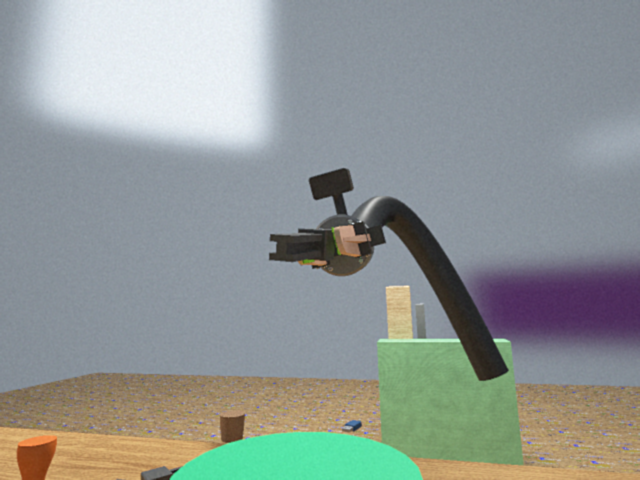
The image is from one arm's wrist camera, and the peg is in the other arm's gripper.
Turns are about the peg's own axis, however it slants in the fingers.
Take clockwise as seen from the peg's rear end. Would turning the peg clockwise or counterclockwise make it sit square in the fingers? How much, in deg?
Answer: clockwise, 18.6°
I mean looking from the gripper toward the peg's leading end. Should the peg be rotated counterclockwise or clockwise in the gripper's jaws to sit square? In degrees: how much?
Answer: clockwise, 18.6°
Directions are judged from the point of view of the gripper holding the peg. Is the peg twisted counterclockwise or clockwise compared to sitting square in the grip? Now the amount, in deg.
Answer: counterclockwise, 18.6°
